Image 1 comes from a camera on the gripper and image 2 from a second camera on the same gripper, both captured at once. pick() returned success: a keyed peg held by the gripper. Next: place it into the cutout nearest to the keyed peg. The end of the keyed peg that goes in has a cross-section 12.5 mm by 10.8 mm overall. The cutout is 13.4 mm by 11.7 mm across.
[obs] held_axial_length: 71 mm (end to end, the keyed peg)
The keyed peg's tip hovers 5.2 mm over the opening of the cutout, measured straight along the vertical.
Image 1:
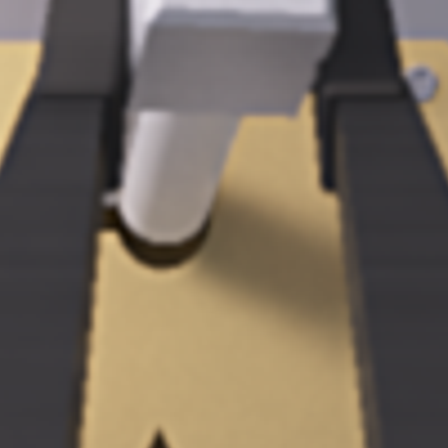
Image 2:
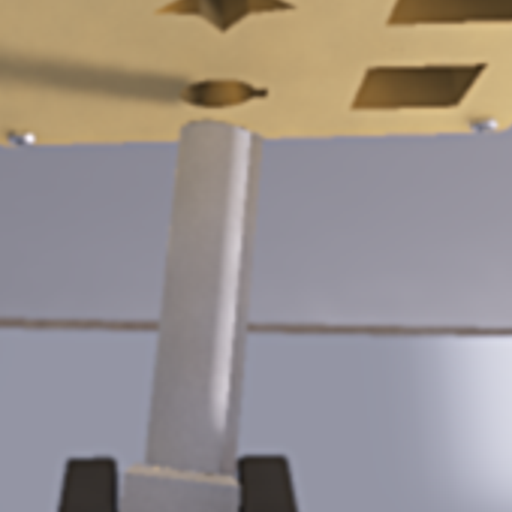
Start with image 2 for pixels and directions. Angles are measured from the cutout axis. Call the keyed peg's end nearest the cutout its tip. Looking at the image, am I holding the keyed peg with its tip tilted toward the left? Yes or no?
No
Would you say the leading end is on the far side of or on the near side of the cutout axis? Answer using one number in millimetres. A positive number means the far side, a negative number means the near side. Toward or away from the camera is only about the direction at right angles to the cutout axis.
1.2
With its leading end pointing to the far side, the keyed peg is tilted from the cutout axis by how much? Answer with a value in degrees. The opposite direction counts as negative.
-3
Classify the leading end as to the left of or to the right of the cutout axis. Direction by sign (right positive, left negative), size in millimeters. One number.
-0.5
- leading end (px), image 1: (164, 194)
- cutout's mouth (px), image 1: (162, 216)
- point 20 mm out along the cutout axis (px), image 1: (154, 173)
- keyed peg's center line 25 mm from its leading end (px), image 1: (185, 122)
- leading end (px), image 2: (215, 129)
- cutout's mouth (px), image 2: (217, 94)
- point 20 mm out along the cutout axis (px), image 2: (223, 222)
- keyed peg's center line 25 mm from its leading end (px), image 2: (199, 295)
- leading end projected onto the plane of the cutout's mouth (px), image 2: (214, 97)
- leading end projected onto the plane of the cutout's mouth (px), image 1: (166, 205)
